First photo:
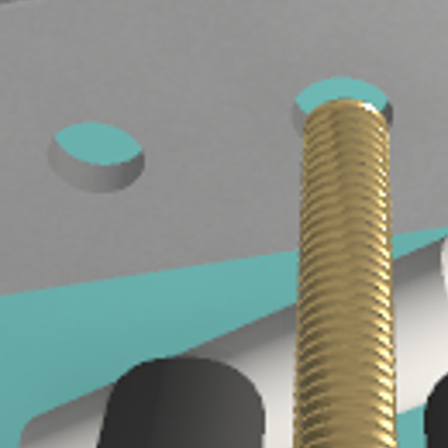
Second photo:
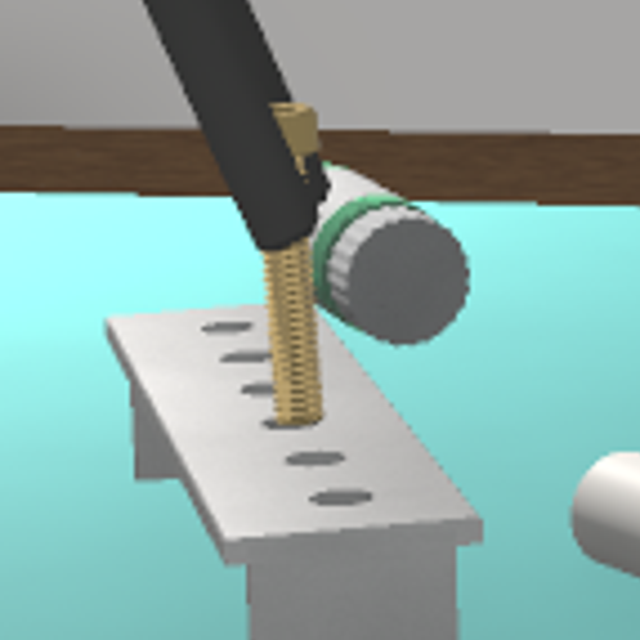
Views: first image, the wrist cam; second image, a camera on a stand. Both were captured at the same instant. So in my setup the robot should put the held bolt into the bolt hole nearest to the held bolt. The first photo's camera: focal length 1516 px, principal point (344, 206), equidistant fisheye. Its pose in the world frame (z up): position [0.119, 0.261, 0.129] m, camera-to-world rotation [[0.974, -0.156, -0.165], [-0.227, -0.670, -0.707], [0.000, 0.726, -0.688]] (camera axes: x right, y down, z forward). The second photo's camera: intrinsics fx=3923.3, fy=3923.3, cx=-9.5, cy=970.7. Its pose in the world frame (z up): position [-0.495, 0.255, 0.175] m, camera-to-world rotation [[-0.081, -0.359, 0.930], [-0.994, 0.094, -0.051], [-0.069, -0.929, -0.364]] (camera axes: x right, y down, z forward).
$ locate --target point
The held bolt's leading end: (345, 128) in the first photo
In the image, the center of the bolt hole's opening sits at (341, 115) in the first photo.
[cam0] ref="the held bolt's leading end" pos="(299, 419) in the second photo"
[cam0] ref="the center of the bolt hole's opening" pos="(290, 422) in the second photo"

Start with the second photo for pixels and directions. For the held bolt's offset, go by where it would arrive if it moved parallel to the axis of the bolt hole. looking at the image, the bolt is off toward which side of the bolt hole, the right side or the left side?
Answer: the right side
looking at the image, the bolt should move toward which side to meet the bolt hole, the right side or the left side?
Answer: the left side
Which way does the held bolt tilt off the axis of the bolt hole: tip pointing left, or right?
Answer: Right
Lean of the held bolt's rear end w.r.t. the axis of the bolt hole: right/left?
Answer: Left
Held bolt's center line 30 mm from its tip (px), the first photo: (345, 386)
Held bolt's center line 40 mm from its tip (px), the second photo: (279, 161)
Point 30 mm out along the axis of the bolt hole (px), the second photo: (282, 229)
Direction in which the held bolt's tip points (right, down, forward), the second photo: [0.11, 0.93, 0.36]
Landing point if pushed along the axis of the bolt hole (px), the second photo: (299, 421)
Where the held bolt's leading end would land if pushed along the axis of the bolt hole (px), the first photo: (345, 126)
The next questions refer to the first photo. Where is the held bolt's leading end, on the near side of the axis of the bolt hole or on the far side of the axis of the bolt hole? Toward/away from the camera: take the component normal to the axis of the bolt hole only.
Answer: Far side
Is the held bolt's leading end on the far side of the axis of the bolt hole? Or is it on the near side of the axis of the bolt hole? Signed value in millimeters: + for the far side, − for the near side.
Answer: 1
